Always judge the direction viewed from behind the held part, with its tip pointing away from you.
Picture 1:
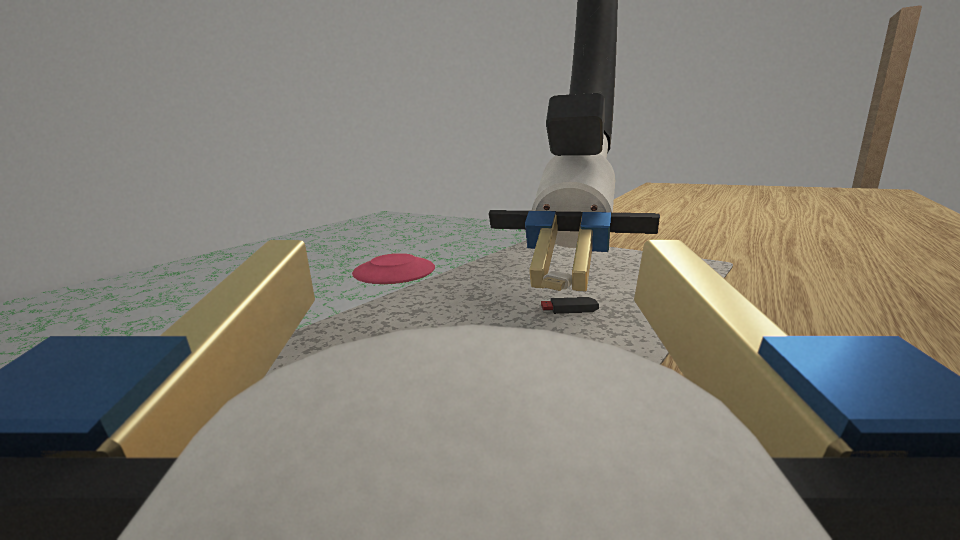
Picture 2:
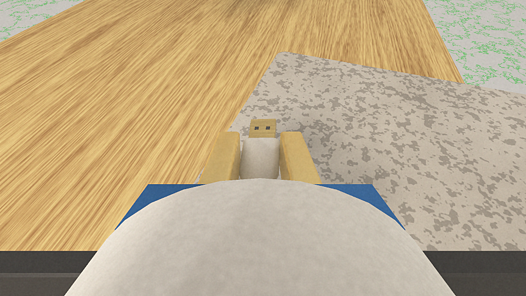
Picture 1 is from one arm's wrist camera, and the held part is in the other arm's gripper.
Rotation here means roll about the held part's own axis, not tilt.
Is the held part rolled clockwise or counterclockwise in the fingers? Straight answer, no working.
counterclockwise

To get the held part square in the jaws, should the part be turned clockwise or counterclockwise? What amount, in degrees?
clockwise, 8.2°

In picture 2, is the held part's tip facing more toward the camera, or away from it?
away
